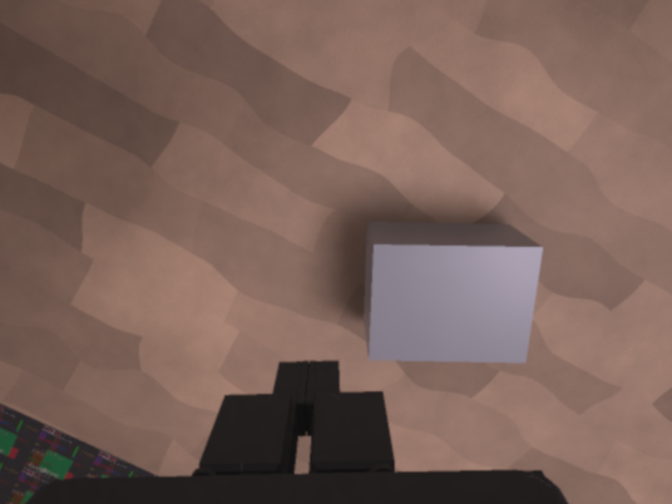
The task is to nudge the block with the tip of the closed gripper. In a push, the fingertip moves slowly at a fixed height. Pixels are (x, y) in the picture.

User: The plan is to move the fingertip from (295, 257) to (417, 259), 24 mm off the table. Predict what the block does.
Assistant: It slides, and turns clockwise by about 15° (seen from above).
